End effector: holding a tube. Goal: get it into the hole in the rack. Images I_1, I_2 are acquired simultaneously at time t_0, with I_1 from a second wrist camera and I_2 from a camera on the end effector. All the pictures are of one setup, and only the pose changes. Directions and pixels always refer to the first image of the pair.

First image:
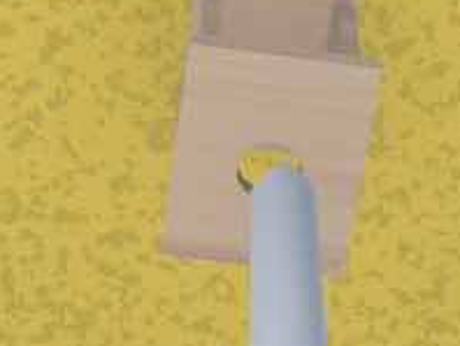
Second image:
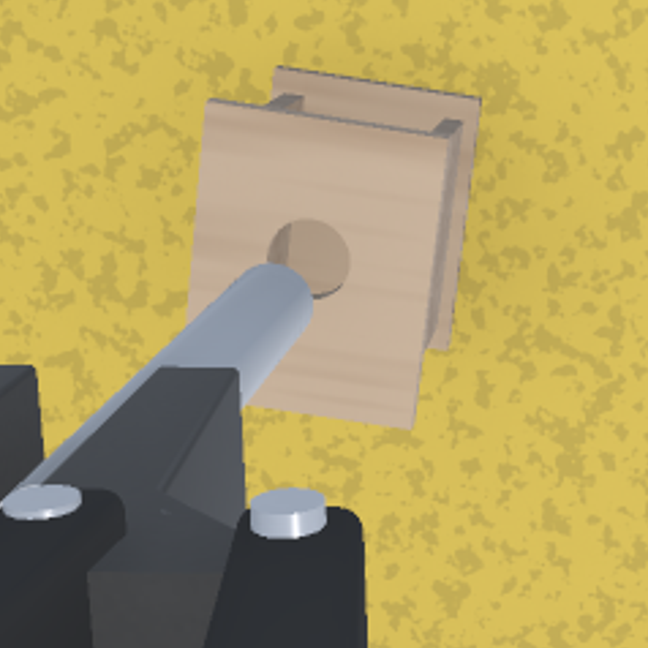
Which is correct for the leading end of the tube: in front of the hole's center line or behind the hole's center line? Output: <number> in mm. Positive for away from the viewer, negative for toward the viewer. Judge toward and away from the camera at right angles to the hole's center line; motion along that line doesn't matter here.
-2.6
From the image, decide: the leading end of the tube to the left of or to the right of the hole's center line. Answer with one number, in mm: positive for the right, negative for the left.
2.1
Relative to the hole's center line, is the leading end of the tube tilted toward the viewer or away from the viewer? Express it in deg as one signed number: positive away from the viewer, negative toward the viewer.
0
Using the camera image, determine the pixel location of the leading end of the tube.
[282, 167]
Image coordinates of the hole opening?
[269, 171]
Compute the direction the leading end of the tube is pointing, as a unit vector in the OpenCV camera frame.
[0.00, -0.33, 0.94]
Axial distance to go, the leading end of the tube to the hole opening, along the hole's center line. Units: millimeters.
3.4 mm

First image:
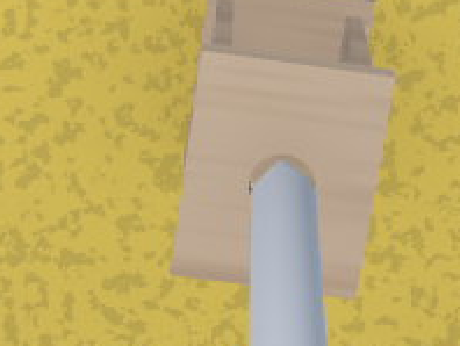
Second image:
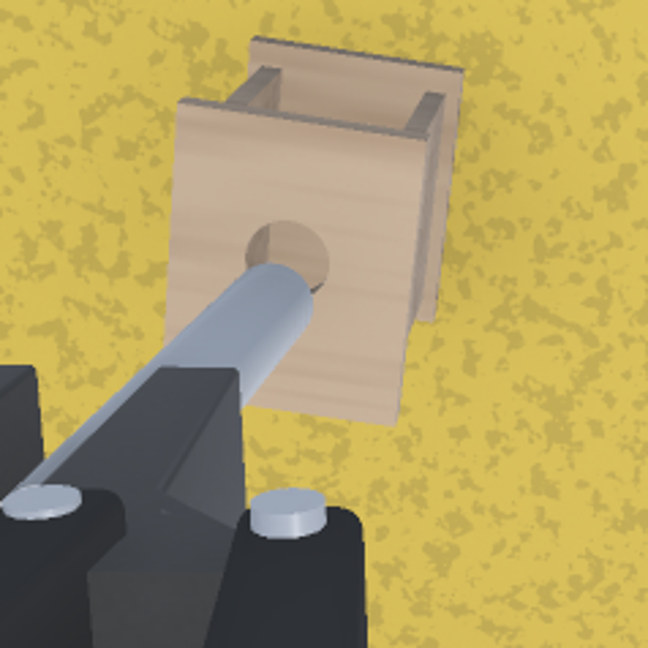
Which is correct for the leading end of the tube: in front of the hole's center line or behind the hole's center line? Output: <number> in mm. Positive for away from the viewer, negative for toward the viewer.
-3.3
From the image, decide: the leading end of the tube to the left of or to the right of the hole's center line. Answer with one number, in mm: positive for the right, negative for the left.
0.2
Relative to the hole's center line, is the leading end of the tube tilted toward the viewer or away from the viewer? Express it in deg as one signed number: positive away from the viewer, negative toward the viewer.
-6
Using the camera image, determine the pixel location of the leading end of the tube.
[282, 167]
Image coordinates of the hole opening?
[281, 185]
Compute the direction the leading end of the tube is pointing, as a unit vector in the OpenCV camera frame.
[0.00, -0.33, 0.94]
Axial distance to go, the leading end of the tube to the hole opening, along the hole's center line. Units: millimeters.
0.3 mm

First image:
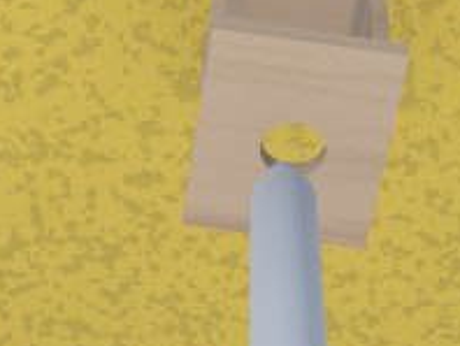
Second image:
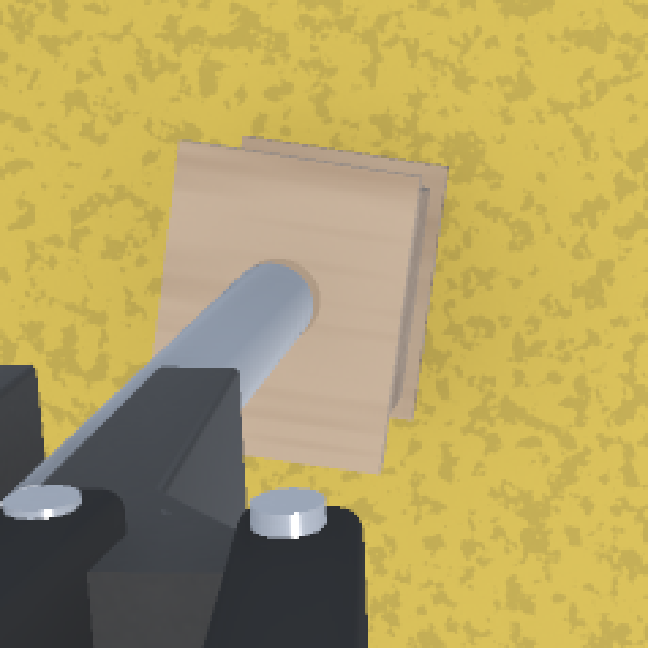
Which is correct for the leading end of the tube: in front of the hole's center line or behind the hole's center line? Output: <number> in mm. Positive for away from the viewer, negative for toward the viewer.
2.1
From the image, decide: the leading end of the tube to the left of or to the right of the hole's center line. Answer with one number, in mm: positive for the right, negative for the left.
-1.7
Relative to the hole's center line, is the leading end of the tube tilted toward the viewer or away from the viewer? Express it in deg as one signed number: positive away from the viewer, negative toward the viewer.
8
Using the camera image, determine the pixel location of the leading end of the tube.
[282, 167]
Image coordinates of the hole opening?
[292, 150]
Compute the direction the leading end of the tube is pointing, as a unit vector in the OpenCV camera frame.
[0.00, -0.33, 0.94]
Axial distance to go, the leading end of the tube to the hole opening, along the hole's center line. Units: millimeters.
2.0 mm

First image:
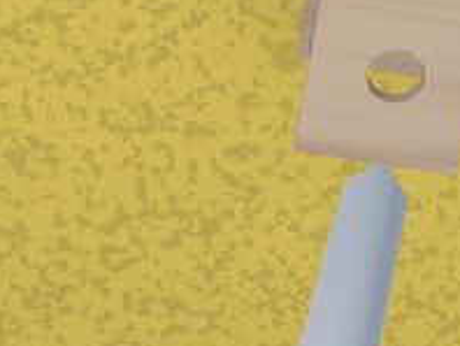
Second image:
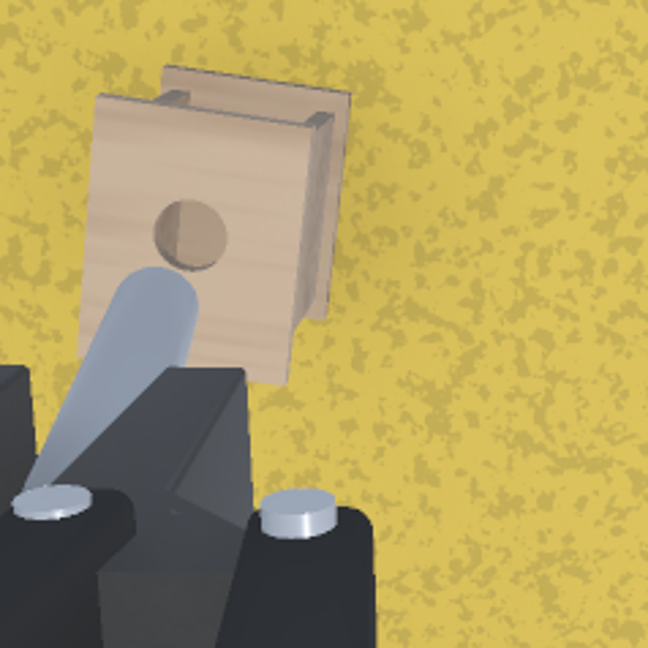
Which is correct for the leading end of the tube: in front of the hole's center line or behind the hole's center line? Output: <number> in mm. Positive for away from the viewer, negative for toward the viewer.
-0.5
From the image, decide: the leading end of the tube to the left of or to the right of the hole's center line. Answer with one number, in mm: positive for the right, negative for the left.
-4.1
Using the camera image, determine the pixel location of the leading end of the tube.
[381, 170]
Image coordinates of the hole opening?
[396, 76]
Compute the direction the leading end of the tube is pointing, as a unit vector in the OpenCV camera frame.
[0.20, -0.33, 0.92]
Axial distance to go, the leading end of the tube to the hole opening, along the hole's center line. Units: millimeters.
33.1 mm

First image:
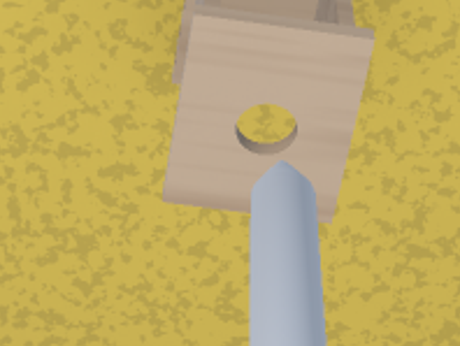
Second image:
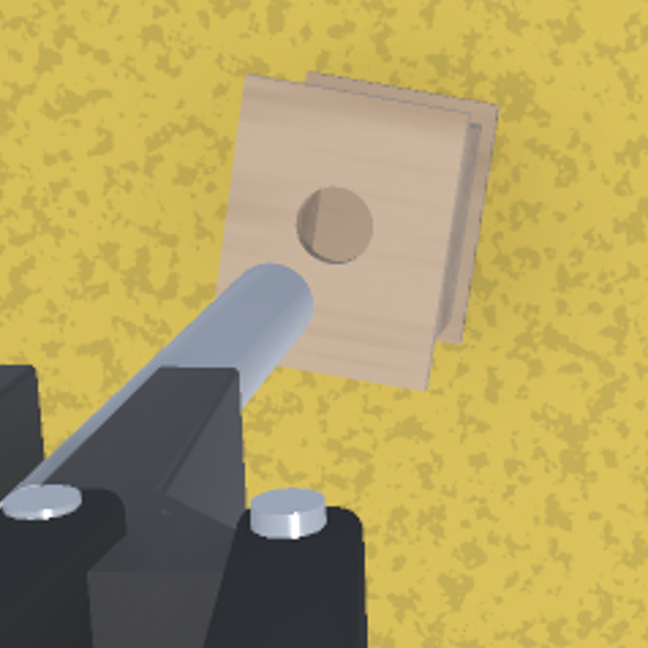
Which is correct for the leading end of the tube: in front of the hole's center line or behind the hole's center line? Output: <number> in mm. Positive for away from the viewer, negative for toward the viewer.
-5.8
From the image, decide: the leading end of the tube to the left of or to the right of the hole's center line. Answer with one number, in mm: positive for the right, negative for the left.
2.4
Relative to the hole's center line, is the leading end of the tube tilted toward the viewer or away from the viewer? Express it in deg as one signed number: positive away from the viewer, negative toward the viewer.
6
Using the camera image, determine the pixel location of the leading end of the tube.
[282, 167]
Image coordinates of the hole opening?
[266, 129]
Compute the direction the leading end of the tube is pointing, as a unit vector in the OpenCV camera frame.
[0.00, -0.33, 0.94]
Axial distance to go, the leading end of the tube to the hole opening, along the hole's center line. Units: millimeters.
19.0 mm

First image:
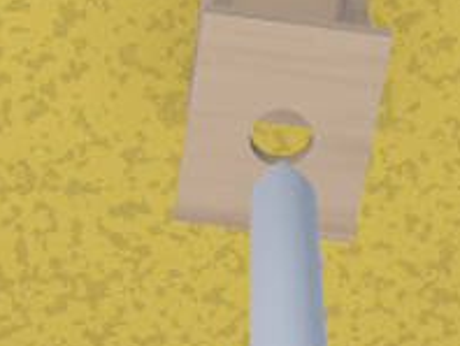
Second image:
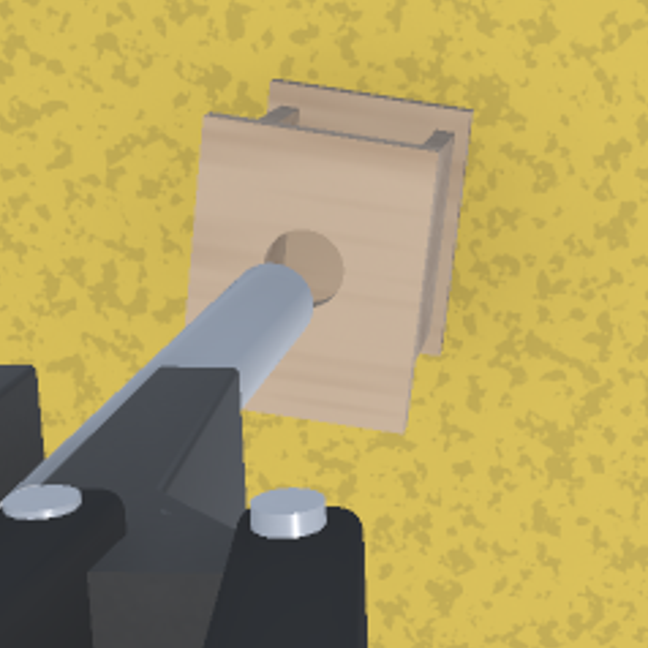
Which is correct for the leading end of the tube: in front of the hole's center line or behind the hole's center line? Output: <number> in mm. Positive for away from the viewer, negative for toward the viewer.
0.0
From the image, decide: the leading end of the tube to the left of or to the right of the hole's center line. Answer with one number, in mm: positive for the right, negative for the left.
0.0
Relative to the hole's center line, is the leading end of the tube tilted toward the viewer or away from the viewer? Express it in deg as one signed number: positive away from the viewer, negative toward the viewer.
0
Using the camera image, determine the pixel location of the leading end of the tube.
[282, 167]
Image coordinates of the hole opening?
[281, 138]
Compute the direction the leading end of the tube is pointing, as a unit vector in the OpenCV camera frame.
[0.00, -0.33, 0.94]
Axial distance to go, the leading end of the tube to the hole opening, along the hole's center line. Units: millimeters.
9.5 mm
